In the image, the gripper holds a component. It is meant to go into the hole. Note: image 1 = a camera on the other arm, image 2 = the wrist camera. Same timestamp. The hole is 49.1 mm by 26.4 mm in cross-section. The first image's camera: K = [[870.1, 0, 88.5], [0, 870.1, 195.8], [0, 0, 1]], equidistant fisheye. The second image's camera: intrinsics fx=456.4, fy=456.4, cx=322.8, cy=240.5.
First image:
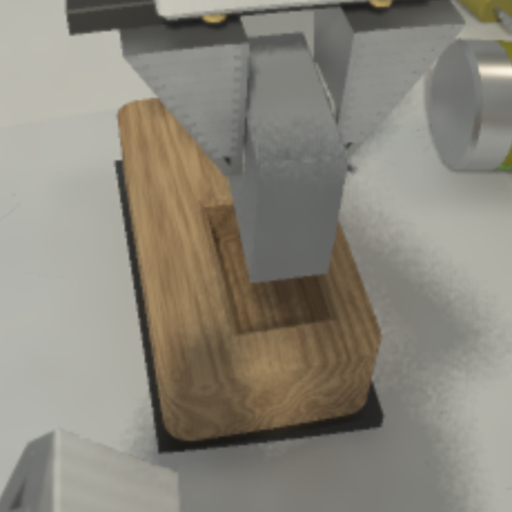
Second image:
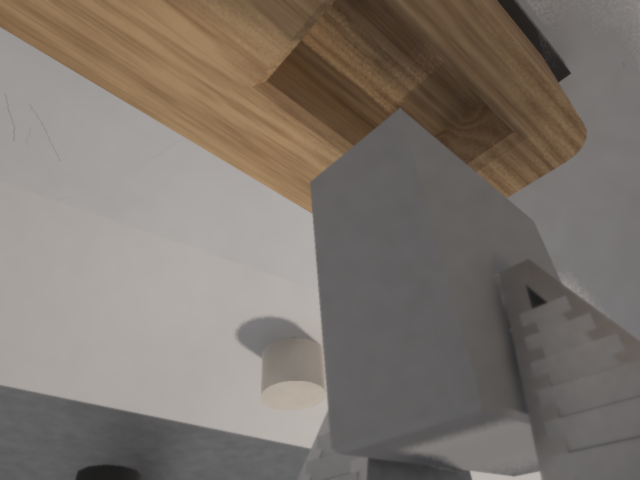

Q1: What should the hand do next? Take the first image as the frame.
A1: Tilt the component's rear end 6 deg away from the camera, pivoting on its leading end. Shift the component 5 mm away from the camera. Then slide it straight in.
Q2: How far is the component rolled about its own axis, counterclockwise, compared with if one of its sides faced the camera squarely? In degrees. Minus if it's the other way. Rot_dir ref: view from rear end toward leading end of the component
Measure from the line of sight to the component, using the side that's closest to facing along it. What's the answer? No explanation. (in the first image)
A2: 16
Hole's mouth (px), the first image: (265, 255)
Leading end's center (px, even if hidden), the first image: (273, 214)
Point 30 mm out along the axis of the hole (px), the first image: (268, 178)
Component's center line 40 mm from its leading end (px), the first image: (282, 103)
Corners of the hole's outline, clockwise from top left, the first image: (205, 202), (289, 190), (332, 315), (236, 330)
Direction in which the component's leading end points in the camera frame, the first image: [0.10, 0.65, 0.76]
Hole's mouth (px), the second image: (397, 113)
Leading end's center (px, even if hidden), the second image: (430, 200)
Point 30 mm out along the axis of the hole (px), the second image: (415, 216)
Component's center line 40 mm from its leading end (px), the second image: (494, 425)
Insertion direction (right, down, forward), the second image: [0.00, -0.76, 0.65]
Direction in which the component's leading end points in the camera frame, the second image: [-0.08, -0.80, 0.59]
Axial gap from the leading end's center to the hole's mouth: 22 mm
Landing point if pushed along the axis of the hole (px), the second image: (414, 127)
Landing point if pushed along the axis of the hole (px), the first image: (269, 270)
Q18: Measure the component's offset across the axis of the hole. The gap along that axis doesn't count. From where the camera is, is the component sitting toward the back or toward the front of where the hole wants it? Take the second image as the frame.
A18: back
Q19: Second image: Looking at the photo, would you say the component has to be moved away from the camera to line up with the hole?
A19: No
